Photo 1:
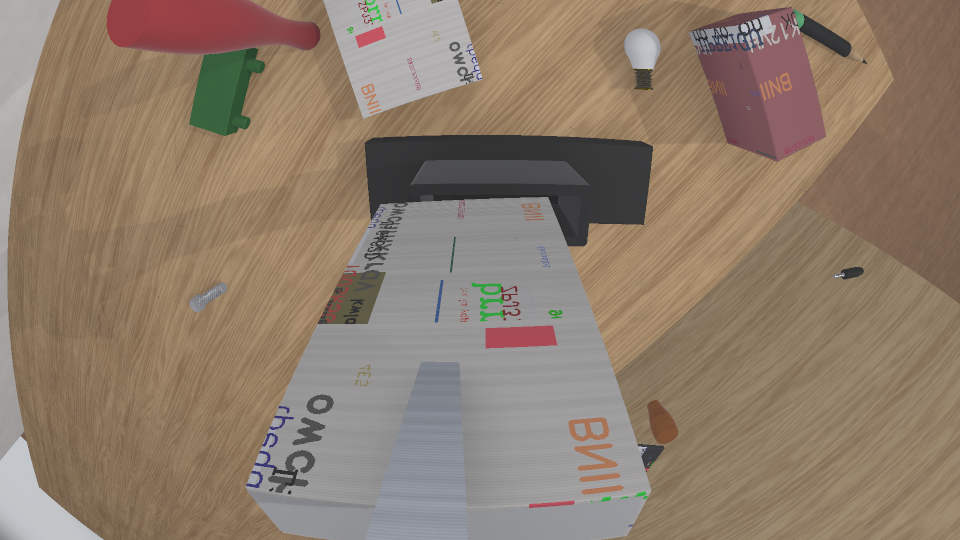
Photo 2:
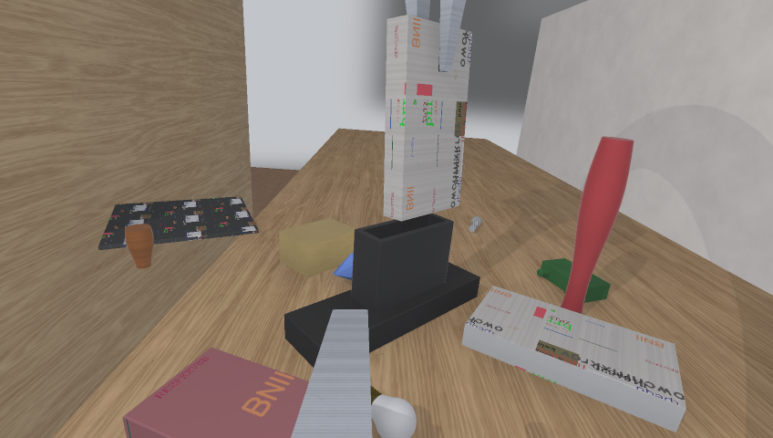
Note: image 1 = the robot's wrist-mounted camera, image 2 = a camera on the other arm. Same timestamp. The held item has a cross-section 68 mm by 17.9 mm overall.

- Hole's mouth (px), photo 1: [501, 215]
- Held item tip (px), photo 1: [464, 219]
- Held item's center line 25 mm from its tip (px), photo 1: [462, 248]
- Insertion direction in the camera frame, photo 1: [0.00, -0.43, 0.90]
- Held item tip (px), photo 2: [423, 210]
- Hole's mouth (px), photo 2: [406, 225]
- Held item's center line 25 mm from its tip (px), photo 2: [425, 178]
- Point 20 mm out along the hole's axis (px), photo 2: [409, 199]
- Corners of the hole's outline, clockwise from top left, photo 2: [362, 230], [428, 213], [446, 220], [380, 239]
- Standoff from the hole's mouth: 0.0092 m
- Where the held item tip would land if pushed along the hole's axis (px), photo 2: [422, 222]
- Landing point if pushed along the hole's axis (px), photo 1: [465, 213]
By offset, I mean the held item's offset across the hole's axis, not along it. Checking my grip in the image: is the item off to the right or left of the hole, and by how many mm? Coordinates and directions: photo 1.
Left, 15.3 mm
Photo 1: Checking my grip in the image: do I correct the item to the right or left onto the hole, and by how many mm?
Right, 15.3 mm
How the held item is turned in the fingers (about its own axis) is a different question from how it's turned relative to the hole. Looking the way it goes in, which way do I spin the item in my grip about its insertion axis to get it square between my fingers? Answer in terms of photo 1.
Clockwise
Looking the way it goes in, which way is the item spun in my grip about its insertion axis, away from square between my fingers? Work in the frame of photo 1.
Counterclockwise
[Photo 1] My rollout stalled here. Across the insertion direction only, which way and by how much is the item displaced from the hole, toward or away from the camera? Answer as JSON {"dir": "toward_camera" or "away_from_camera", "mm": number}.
{"dir": "toward_camera", "mm": 1.9}
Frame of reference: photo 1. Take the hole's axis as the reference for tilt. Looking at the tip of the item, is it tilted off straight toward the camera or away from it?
Toward
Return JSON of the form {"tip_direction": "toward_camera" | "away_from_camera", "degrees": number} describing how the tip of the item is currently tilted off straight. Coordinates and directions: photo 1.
{"tip_direction": "toward_camera", "degrees": 5}
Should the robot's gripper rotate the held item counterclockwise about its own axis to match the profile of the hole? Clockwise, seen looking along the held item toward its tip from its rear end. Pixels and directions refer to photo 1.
No
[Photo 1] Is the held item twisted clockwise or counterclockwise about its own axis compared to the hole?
Counterclockwise
